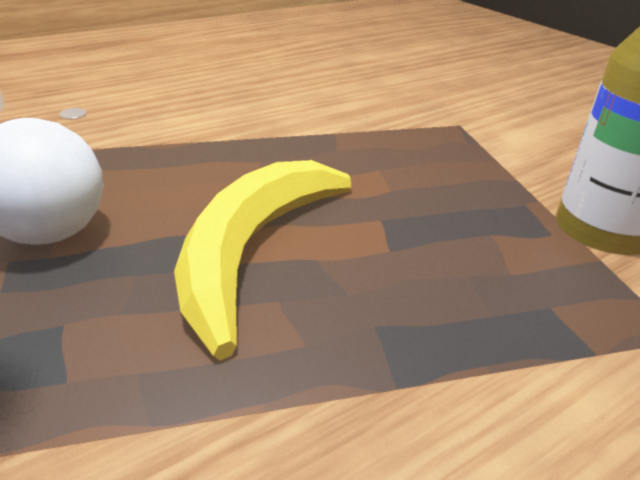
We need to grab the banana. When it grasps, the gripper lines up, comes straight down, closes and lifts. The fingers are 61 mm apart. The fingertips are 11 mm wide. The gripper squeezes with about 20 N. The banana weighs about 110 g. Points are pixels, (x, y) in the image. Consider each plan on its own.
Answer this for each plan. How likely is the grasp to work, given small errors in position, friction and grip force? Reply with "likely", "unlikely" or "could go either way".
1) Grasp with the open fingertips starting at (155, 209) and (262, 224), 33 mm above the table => unlikely
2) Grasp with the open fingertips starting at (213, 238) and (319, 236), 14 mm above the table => unlikely
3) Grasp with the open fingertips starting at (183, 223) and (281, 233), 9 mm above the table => likely
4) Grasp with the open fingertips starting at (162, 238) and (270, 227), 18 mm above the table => unlikely
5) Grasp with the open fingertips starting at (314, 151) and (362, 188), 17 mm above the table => unlikely
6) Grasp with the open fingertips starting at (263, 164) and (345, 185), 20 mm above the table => unlikely
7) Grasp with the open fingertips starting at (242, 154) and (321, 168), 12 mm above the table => unlikely
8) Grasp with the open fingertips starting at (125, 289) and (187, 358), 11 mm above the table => unlikely
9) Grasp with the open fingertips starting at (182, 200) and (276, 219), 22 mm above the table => could go either way
